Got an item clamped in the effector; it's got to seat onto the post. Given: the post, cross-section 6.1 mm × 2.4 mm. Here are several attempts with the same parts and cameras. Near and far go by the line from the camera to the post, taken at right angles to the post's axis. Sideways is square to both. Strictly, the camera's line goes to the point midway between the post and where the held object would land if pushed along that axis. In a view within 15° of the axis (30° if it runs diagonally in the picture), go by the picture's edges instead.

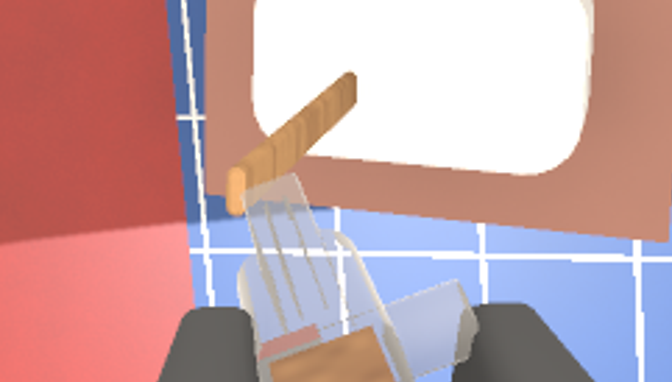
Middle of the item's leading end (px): [282, 222]

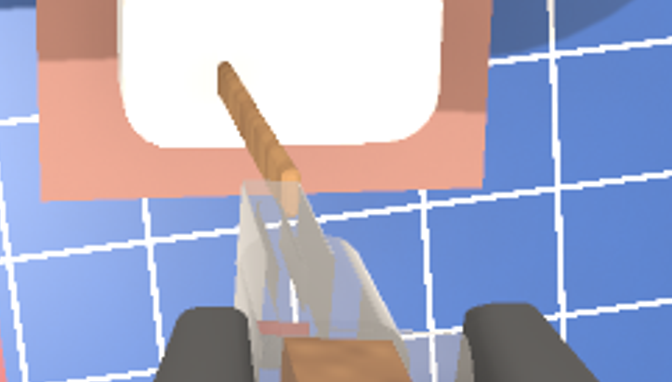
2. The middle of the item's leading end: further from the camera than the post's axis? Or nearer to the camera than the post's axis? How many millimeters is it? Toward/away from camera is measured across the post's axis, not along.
2.8 mm nearer
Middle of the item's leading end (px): [267, 224]

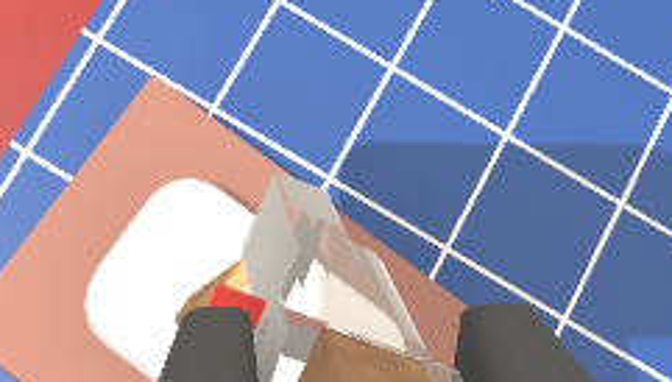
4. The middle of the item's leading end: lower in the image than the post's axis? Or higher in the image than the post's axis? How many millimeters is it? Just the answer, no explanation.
3.3 mm higher
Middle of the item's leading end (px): [283, 222]
